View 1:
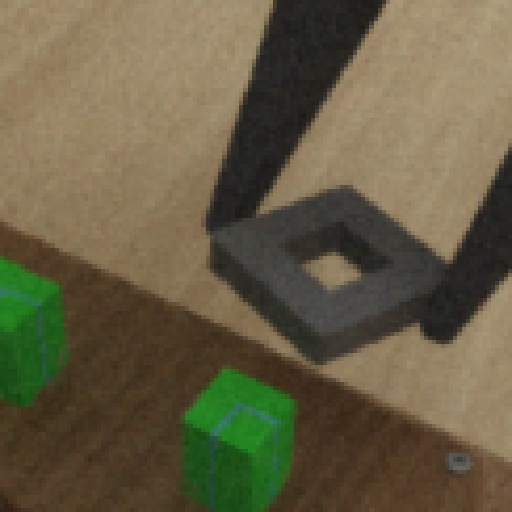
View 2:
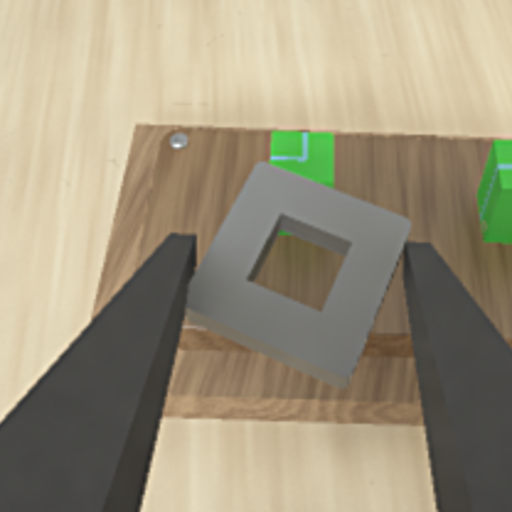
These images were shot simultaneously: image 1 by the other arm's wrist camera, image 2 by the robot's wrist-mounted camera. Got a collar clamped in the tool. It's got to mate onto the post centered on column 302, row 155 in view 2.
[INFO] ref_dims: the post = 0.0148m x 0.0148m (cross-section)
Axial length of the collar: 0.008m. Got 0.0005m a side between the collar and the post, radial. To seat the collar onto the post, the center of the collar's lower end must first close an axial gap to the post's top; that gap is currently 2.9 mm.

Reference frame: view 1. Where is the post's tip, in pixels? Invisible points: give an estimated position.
(239, 409)
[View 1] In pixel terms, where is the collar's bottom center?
(330, 286)
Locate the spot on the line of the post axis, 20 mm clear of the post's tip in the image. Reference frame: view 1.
(241, 333)
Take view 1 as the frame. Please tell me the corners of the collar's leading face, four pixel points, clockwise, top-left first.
(204, 265), (341, 214), (457, 307), (316, 370)
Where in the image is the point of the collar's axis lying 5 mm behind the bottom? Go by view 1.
(333, 265)
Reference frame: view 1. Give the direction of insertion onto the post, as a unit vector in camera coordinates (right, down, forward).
[-0.01, 0.69, 0.72]
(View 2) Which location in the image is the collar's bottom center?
(299, 276)
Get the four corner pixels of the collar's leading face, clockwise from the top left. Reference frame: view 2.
(259, 177), (409, 237), (346, 392), (182, 318)
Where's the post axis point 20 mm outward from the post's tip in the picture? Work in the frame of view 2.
(304, 98)
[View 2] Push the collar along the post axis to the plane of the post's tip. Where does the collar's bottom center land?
(299, 283)
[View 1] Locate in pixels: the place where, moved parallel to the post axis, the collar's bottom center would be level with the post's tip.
(328, 296)
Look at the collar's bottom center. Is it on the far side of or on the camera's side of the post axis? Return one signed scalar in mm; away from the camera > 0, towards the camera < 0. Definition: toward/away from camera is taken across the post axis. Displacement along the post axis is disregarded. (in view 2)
-33.7
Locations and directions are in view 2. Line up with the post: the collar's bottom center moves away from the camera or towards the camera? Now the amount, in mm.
Away, 33.7 mm
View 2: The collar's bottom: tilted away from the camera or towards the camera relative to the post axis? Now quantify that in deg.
Away, 7°
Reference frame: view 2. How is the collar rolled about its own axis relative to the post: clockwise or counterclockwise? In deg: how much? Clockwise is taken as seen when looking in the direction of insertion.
Clockwise, 22°
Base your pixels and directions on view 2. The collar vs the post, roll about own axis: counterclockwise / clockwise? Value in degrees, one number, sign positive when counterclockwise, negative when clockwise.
-22
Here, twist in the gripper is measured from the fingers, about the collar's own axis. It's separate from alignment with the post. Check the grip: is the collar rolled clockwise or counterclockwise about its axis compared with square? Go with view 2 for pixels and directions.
Clockwise
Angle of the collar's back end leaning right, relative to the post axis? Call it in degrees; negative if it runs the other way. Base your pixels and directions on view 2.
0
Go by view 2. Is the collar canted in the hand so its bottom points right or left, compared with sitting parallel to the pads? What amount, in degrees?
0°
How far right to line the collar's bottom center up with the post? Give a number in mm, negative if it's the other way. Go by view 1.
-15.2
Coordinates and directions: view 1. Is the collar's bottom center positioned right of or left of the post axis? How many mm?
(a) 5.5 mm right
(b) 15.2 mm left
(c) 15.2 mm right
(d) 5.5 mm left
c
